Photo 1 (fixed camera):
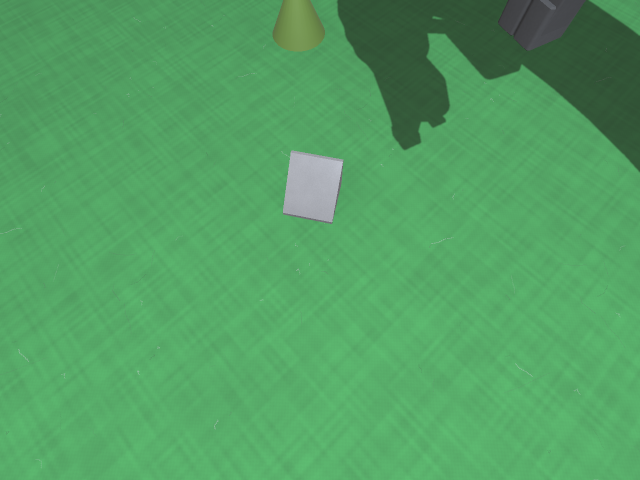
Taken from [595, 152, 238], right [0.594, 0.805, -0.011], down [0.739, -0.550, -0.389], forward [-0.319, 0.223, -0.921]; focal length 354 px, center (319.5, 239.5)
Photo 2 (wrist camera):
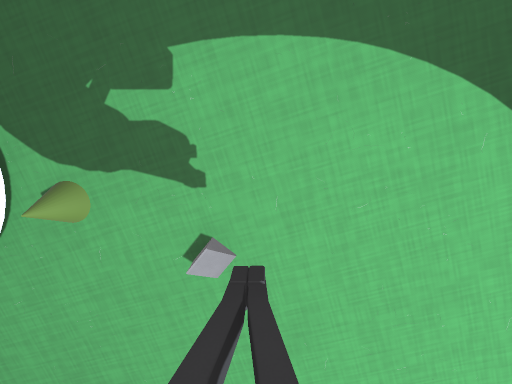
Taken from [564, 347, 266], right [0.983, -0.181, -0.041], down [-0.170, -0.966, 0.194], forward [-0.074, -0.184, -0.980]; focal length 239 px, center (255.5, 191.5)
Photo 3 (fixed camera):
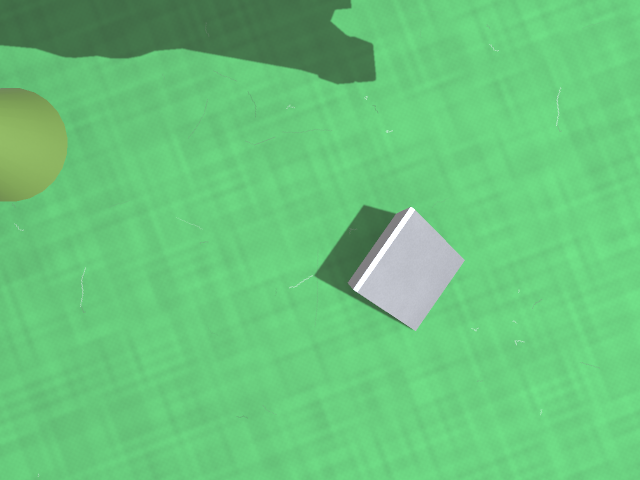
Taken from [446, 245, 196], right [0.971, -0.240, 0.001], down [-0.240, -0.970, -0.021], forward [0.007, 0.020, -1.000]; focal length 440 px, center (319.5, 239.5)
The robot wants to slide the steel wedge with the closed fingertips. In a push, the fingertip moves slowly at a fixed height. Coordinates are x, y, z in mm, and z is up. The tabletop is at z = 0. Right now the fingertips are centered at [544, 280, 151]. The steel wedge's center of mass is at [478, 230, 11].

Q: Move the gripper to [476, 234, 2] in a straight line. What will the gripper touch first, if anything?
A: The steel wedge
